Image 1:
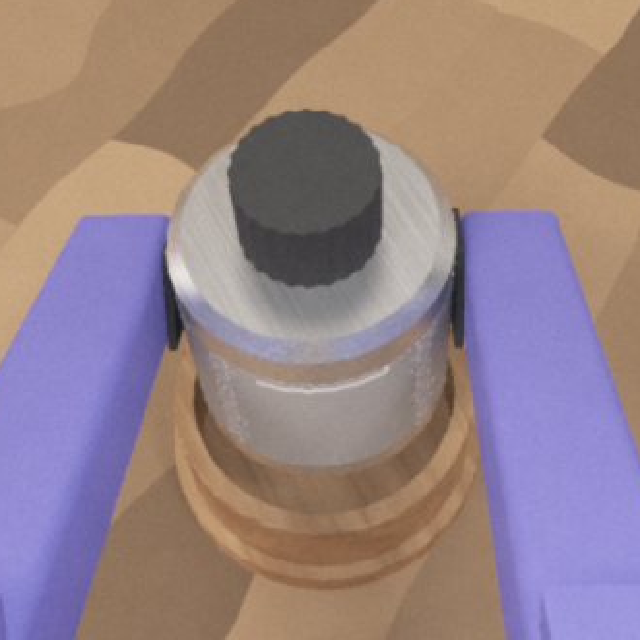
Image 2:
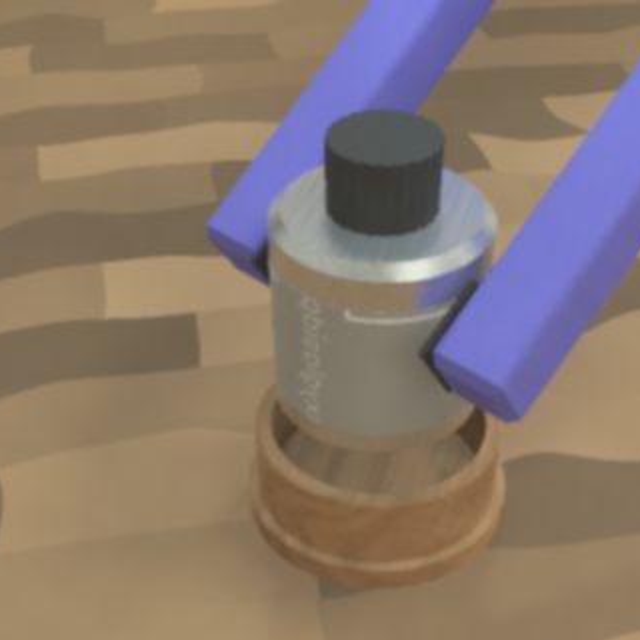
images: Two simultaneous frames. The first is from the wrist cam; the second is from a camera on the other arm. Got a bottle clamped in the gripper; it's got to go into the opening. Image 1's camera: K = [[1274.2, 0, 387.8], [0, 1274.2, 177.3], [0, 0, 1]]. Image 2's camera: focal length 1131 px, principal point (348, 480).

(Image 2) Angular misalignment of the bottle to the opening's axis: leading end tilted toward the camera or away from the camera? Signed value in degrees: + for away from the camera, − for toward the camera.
1
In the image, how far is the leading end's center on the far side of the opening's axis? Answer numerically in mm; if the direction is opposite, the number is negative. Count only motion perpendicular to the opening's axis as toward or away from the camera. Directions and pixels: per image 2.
0
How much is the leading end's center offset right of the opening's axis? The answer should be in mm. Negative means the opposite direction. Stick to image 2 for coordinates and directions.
-1
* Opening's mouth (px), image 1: (324, 387)
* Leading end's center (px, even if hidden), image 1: (324, 365)
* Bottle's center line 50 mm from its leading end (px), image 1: (304, 171)
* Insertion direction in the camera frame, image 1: [0.00, 0.57, 0.82]
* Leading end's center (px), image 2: (376, 392)
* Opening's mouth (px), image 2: (378, 419)
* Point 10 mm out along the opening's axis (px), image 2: (380, 377)
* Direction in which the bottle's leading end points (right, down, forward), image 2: [-0.01, 0.72, 0.69]
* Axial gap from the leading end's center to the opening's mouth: 7 mm
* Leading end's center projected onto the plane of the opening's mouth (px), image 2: (375, 419)
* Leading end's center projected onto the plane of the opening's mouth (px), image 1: (326, 385)
